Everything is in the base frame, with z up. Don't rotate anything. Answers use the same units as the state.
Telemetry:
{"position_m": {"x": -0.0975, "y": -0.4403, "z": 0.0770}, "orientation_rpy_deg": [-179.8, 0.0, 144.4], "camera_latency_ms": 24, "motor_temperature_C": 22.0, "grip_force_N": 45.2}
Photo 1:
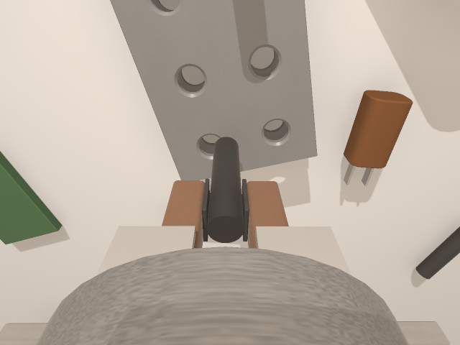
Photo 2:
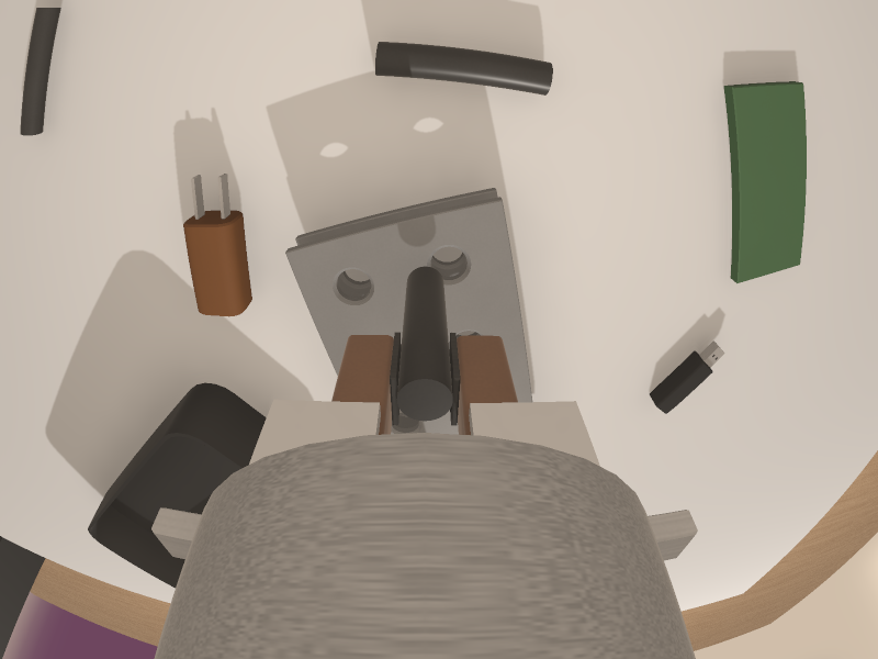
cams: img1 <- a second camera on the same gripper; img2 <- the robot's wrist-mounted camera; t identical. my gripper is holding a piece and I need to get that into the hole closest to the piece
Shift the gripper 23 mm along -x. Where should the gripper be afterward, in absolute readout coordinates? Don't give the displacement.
{"x": -0.1205, "y": -0.4403, "z": 0.0770}
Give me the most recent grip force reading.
45.2 N
